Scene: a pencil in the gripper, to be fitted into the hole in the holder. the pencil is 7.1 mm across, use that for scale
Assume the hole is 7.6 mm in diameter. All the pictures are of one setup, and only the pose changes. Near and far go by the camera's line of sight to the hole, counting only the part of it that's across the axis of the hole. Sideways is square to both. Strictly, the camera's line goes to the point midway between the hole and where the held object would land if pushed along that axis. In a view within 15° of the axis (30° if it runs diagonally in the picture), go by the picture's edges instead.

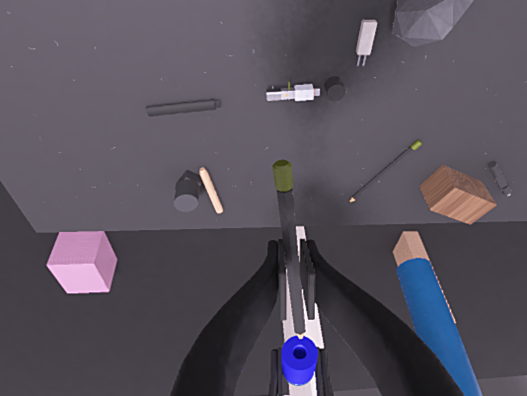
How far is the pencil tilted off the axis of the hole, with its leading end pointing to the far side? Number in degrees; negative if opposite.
-7.4
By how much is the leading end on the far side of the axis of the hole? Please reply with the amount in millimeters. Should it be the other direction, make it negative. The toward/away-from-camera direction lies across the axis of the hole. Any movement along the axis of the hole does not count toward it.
0.2
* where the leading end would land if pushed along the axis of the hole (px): (299, 351)
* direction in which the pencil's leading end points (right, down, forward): [0.09, 0.79, 0.60]

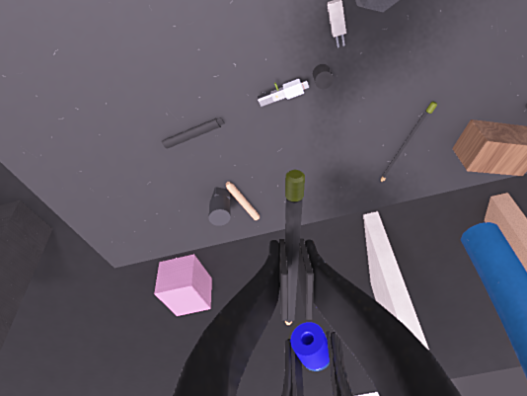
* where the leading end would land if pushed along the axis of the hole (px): (297, 340)
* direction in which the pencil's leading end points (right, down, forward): [-0.02, 0.70, 0.71]

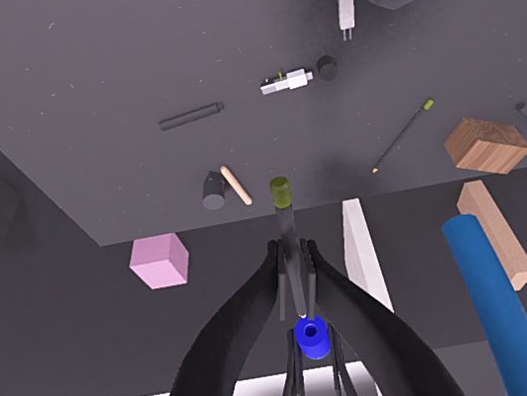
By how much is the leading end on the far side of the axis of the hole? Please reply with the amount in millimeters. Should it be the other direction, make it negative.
-3.0
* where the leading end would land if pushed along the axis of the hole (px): (311, 334)
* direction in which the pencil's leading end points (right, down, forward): [0.11, 0.64, 0.76]

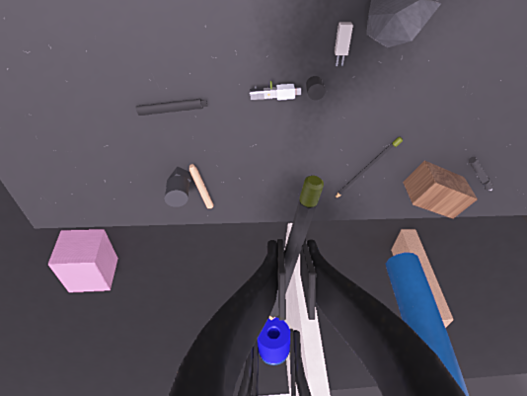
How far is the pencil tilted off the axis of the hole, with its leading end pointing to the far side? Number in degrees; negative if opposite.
3.4
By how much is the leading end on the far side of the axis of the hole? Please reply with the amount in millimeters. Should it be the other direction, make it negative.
-3.4
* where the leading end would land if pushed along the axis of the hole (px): (271, 338)
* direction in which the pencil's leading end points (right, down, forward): [-0.17, 0.65, 0.74]

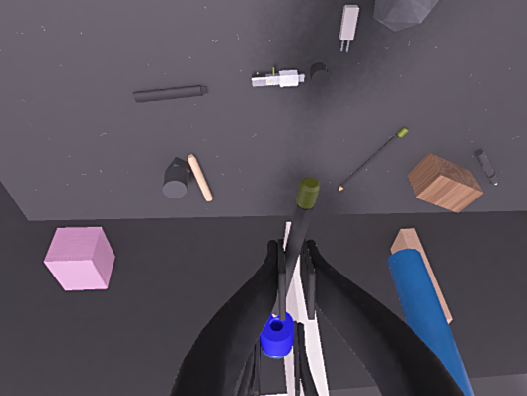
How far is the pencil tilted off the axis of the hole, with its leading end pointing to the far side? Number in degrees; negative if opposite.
4.6
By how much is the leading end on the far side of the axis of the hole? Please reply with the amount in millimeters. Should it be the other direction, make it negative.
0.1
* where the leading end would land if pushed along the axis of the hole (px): (274, 324)
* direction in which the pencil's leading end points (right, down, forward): [-0.14, 0.64, 0.76]

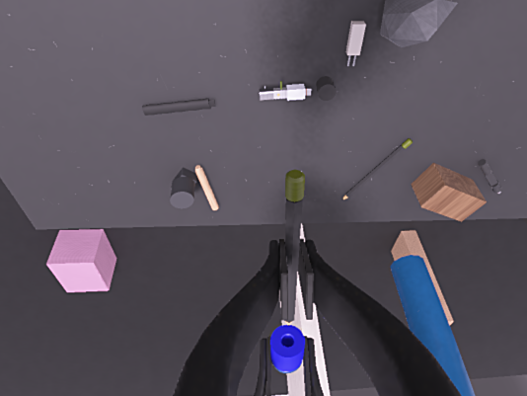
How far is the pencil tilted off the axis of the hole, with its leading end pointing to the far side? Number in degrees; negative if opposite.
0.0
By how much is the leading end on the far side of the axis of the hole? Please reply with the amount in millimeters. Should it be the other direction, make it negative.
0.0
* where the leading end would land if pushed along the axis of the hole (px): (287, 340)
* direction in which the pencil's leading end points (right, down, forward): [-0.02, 0.70, 0.71]

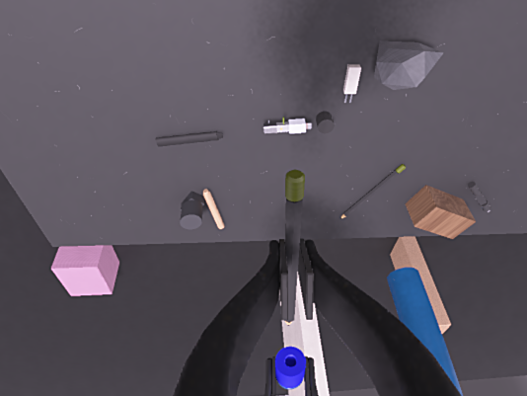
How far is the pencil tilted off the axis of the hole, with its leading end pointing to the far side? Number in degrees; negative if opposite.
0.0
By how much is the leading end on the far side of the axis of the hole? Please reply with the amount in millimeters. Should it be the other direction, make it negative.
-3.2
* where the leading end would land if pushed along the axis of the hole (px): (286, 365)
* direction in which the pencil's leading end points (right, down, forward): [-0.02, 0.70, 0.71]

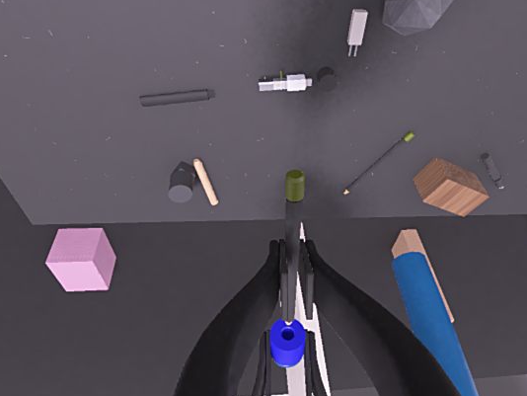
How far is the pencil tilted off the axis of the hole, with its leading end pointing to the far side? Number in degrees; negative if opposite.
0.0
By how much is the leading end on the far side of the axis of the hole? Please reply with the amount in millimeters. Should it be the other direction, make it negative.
-0.1
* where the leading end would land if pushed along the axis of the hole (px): (288, 333)
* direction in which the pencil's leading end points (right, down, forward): [-0.02, 0.70, 0.71]
